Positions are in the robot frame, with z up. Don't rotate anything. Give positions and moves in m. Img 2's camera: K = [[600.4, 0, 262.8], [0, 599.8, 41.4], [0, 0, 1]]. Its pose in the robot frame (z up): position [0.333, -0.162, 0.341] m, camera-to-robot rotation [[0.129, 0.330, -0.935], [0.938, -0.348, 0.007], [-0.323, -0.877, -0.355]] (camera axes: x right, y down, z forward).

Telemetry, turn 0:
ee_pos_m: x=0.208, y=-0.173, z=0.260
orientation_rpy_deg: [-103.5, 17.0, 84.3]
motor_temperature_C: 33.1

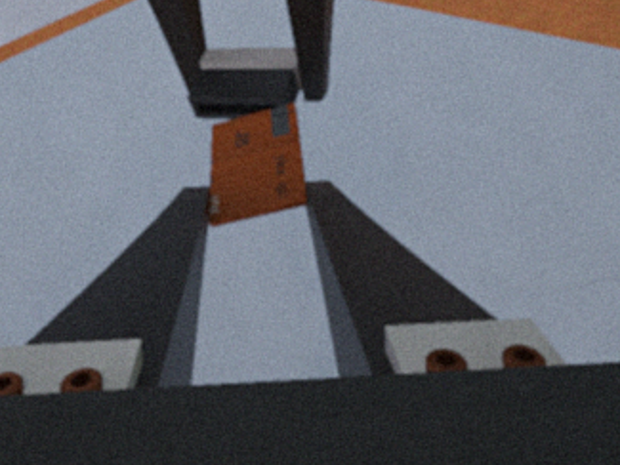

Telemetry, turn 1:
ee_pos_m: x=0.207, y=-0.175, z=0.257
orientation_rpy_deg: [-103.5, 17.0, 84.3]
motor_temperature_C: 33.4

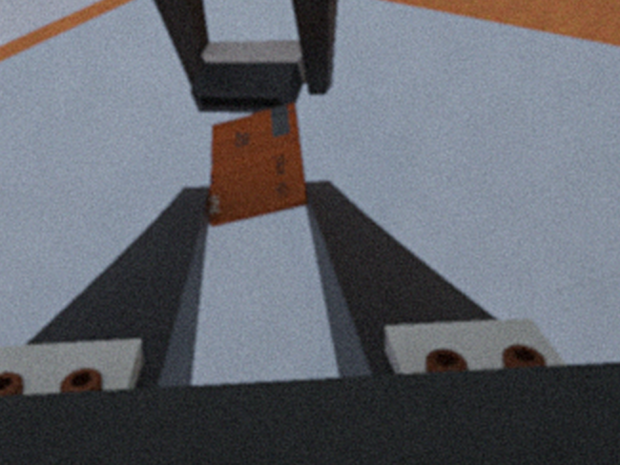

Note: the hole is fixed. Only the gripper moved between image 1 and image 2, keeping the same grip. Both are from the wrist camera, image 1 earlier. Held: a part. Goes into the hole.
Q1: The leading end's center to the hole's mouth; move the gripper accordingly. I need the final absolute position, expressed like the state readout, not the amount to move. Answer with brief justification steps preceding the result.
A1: Now at x=0.207, y=-0.175, z=0.257
Move by x=-0.012, y=-0.003, z=0.000
x: 0.207 - 0.012 = 0.195
y: -0.175 - 0.003 = -0.178
z: 0.257 + 0.000 = 0.257
=> x=0.195, y=-0.178, z=0.257
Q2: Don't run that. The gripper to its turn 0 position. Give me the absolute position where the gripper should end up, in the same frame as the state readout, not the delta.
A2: x=0.208, y=-0.173, z=0.260
